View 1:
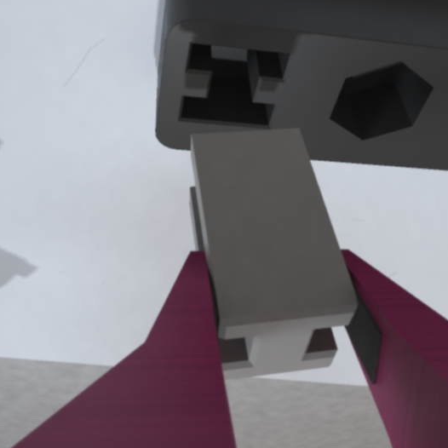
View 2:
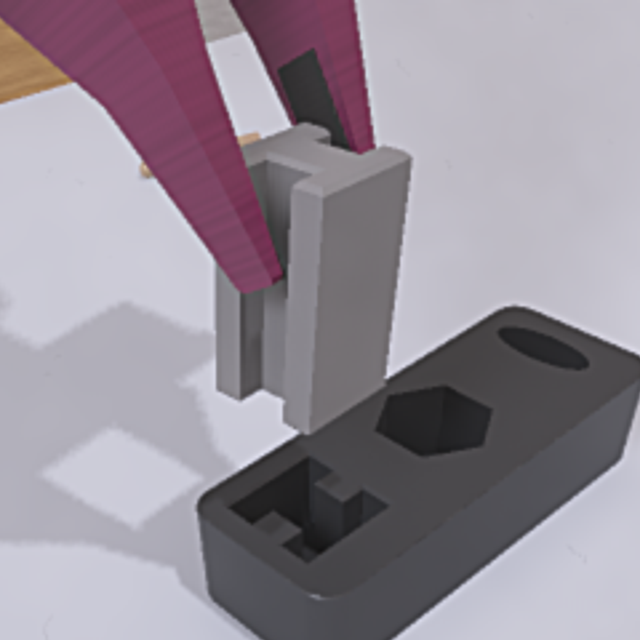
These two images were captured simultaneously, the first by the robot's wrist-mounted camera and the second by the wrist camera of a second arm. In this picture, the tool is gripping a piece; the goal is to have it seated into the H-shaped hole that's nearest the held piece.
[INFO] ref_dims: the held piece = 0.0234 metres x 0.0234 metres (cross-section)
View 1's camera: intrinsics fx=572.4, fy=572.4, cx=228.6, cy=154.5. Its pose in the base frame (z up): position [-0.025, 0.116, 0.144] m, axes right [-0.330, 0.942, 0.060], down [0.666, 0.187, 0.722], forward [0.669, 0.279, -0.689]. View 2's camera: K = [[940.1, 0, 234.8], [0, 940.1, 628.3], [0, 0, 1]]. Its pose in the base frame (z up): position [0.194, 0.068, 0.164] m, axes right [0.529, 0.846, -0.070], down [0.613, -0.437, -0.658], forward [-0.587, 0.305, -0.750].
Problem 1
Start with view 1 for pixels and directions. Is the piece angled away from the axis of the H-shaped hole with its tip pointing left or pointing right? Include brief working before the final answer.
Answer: Tip at (240, 164)
30 mm back along its center line: (266, 278)
If it were straight, that would be at (252, 279)
The difference has a component of 14.2 px right
At about 5.18 px/mm, that's 14.2 / 5.18 = 2.7 mm
Its tail end leans asin(2.7 / 30) = 5° that way, so its tip points left
Answer: Left

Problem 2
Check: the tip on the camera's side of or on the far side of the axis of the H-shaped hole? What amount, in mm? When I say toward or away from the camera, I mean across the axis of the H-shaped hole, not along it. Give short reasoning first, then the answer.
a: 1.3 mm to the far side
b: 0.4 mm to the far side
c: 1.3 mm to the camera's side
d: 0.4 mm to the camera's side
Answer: View 1: tip at (240, 164), H-shaped hole at (233, 89)
View 2: tip at (300, 392), H-shaped hole at (308, 503)
Let g be the gap along the axis, d the offset away from view 1's camera, and s the offset to the right in view 1
s ≈ -0.1 mm
In view 1 it looks 17.3 mm out along the axis: 0.64 g + 0.77 d = 17.3
In view 2 it looks 21.8 mm out along the axis: 0.75 g - 0.35 d + 0.56 s = 21.8
Solving: g = 28.6 mm, d = -1.3 mm
Answer: c

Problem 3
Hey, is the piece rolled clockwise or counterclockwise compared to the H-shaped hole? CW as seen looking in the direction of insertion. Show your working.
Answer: Across its tip, its midline runs from (193, 168) to (286, 161)
Matched to the H-shaped hole, that would run from (194, 164) to (285, 165)
So it's rolled about 6° counterclockwise
Answer: Counterclockwise

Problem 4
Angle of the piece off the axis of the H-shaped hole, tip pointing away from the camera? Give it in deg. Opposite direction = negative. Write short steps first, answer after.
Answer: Tip at (240, 164)
30 mm back along its center line: (266, 278)
If it were straight, that would be at (252, 279)
The difference has a component of 1.6 px away from the camera
At about 2.74 px/mm, that's 1.6 / 2.74 = 0.6 mm
Its tail end leans asin(0.6 / 30) = 1° that way, so its tip points towards the camera
Answer: -1

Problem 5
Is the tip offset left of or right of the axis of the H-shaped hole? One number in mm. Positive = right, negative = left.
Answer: -0.1

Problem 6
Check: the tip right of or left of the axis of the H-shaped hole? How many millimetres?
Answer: Left, 0.1 mm
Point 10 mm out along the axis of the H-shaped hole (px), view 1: (236, 114)
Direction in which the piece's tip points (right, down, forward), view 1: [-0.15, -0.72, 0.67]
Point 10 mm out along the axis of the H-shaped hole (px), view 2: (307, 467)
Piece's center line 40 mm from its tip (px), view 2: (311, 179)
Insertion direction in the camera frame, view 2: [0.07, 0.66, 0.75]
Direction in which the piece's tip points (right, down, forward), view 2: [0.00, 0.71, 0.71]
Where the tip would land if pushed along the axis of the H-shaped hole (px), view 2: (302, 502)
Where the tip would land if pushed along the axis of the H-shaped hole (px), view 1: (232, 85)
